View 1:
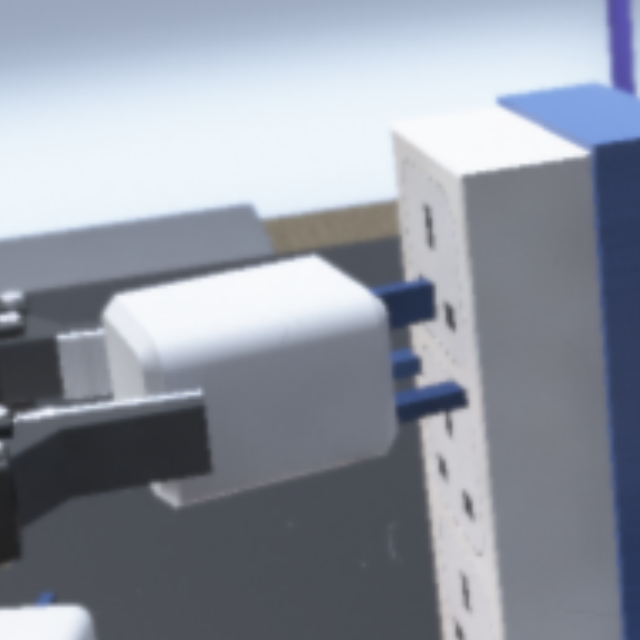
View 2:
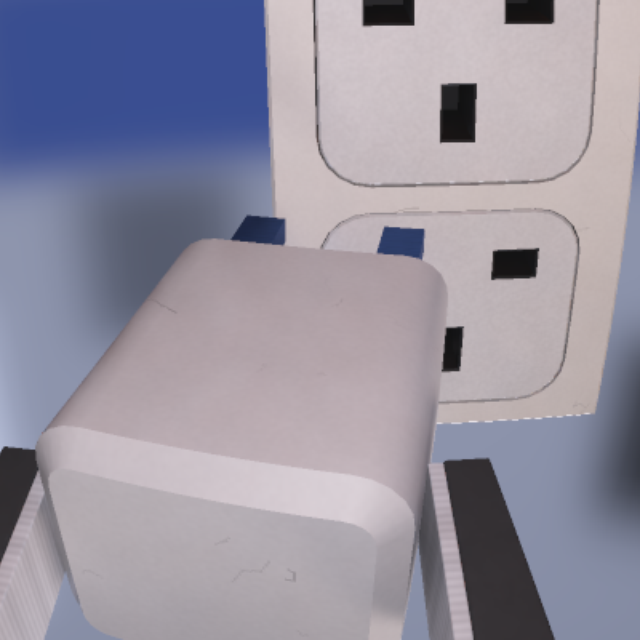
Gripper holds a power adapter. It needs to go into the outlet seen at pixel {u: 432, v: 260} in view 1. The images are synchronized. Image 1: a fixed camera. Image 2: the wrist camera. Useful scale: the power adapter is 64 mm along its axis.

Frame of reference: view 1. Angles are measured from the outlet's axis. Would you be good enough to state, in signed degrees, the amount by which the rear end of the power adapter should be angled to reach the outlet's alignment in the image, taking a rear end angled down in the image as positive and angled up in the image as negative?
-2°

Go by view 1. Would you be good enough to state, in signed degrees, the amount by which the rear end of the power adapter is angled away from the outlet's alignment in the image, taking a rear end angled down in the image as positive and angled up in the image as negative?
+2°

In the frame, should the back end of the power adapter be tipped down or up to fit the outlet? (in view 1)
up

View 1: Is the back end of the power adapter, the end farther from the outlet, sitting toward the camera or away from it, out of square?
Toward the camera

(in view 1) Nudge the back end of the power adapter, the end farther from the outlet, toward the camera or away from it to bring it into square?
Away from it

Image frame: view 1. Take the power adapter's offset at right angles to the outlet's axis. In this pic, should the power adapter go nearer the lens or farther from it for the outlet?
Farther

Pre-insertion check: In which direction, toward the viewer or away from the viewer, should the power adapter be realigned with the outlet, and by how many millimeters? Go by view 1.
Away from the viewer, 15.9 mm

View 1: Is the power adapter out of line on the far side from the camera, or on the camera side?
On the camera side, 15.9 mm.

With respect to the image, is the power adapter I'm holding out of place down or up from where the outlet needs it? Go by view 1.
down

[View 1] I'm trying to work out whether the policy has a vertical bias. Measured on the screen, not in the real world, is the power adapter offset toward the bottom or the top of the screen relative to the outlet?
Bottom

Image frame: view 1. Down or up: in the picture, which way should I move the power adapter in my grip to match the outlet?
up
